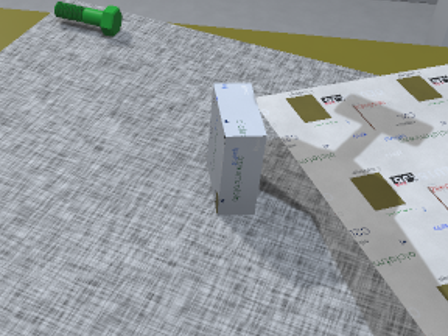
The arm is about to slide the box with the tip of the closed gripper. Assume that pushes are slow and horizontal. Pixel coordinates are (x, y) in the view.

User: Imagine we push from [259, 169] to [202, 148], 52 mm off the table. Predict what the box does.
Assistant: It slides, and turns clockwise by about 30° (seen from above).
